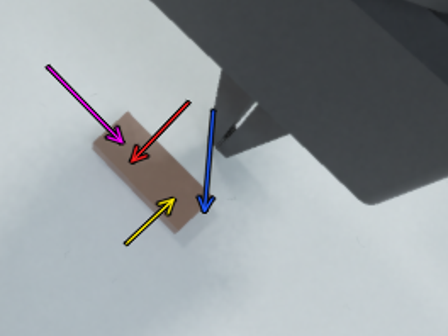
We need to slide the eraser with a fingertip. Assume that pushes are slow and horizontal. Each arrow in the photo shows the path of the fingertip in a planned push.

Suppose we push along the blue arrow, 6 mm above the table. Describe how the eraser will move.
It slides, and turns clockwise by about 15° (seen from above).
